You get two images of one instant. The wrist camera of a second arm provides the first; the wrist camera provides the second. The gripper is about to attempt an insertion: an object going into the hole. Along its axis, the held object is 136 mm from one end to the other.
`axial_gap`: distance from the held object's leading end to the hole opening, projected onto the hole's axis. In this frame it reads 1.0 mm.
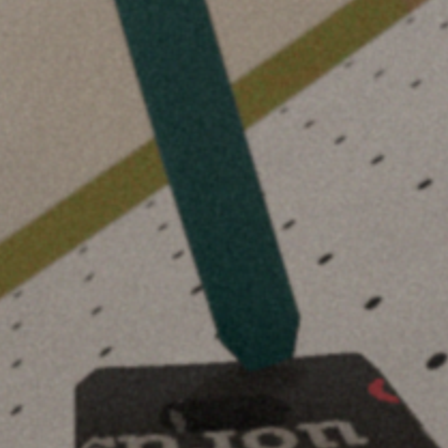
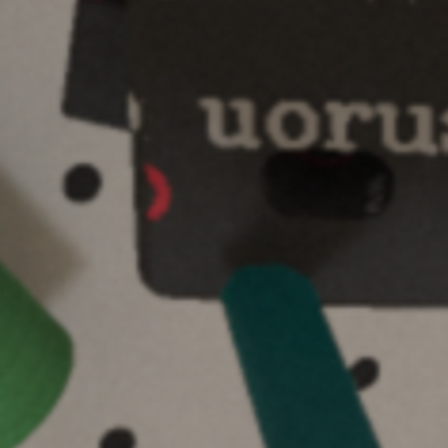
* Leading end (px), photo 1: (270, 361)
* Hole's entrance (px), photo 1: (225, 413)
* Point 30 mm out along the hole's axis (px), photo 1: (226, 117)
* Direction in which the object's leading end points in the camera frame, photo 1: [0.28, 0.96, 0.03]
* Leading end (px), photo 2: (260, 274)
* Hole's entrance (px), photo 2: (327, 184)
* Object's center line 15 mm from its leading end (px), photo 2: (287, 351)
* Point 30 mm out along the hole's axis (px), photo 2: (294, 316)
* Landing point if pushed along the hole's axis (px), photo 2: (262, 270)
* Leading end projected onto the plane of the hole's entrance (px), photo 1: (270, 369)
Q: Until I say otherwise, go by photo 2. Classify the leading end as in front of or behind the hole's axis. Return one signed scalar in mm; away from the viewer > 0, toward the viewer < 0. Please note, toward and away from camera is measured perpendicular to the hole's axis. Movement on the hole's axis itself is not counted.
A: 11.0
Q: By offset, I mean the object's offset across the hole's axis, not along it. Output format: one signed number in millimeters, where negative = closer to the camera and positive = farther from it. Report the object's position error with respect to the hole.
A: 11.0
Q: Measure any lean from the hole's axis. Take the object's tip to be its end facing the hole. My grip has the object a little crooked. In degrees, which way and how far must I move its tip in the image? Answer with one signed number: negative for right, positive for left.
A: -17°
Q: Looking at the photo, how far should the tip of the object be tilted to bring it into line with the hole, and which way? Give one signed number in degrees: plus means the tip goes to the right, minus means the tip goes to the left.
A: 17°
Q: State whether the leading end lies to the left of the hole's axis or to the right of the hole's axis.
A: Left
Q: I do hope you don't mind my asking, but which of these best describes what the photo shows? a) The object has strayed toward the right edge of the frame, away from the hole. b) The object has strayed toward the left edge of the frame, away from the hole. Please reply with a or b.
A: b
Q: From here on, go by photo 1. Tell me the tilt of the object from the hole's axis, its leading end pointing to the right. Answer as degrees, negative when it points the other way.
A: 17
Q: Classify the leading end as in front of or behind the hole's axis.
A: Behind
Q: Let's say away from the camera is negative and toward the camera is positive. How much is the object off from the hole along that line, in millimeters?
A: -10.7 mm
